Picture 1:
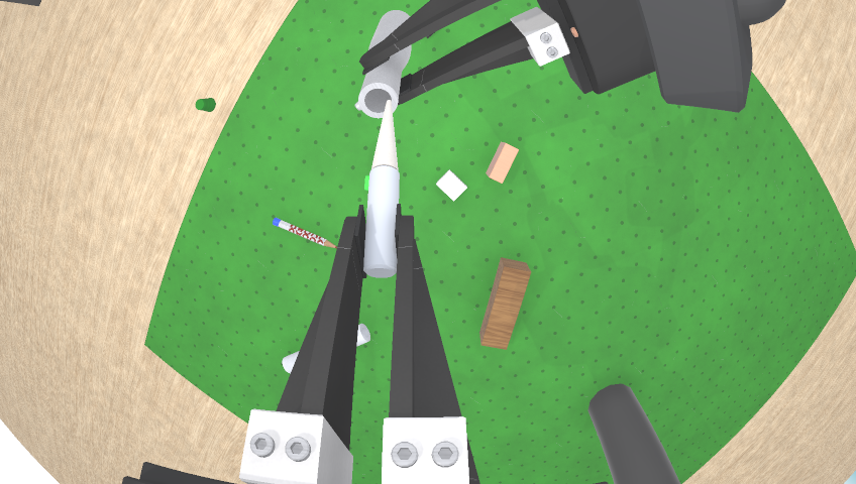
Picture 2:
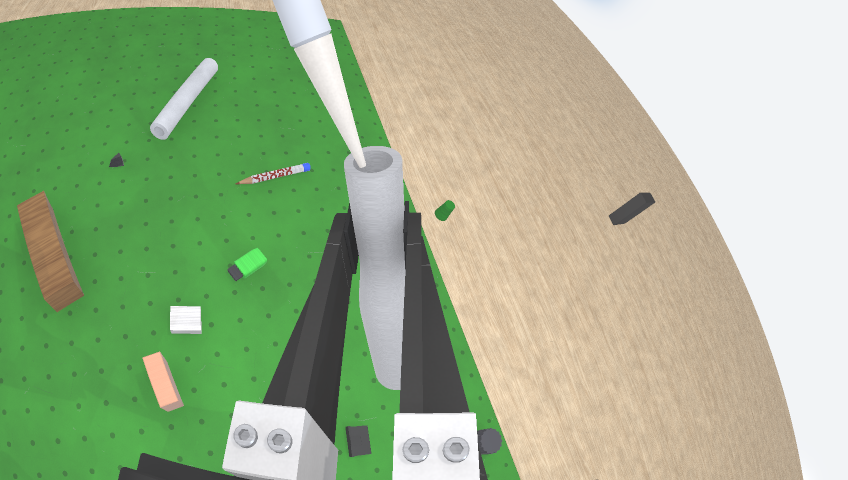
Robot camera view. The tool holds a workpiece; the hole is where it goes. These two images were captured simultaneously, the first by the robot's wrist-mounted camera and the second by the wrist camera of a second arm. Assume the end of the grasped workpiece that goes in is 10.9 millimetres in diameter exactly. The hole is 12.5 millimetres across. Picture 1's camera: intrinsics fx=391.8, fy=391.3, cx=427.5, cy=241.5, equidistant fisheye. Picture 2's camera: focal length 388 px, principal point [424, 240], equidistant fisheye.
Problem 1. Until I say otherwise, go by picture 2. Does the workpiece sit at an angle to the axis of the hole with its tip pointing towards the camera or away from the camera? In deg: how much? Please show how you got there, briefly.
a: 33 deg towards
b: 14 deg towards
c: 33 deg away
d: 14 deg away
If it were straight, the workpiece would be seen about 56° from end-on
It's seen about 70° from end-on
Its rear end leans 70 - 56 = 14° away from the camera, so its tip points towards the camera
=> b
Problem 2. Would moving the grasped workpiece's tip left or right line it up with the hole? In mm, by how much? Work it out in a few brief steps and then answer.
Tip at [362, 166], hole at [372, 161]
Gap along the axis ≈ 1.3 mm
Pushed straight in, it lands at [363, 169]
Its miss has a component of 10.4 px left
Scale that way ≈ 3.28 px/mm
Offset = 10.4 / 3.28 = 3.2 mm
=> 3.2 mm right
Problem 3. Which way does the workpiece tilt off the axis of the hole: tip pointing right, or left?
right
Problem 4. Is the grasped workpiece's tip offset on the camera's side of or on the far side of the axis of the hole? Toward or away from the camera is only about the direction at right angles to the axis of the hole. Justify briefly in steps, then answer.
Picture 2: tip at [362, 166], hole at [372, 161]
Picture 1: tip at [389, 101], hole at [378, 100]
Let g be the gap along the axis, d the offset away from picture 2's camera, and s the offset to the right in picture 2
s ≈ -3.2 mm
In picture 2 it looks -1.2 mm out along the axis: 0.83 g + 0.55 d + 0.01 s = -1.2
In picture 1 it looks 4.9 mm across the axis (right is positive): -0.56 d - 0.83 s = 4.9
Solving: g = 1.2 mm, d = -4.0 mm
=> camera's side
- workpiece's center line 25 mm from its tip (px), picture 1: [386, 143]
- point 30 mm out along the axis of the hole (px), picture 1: [371, 132]
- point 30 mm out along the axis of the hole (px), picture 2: [364, 70]
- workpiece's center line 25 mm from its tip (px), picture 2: [331, 89]
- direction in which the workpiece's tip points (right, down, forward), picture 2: [0.29, 0.78, 0.55]
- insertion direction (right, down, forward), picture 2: [0.00, 0.70, 0.71]
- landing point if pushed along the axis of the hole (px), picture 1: [389, 100]
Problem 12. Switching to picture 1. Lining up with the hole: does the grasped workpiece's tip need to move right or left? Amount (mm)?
4.9 mm left
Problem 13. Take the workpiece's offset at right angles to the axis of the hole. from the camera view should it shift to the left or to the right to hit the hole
to the left
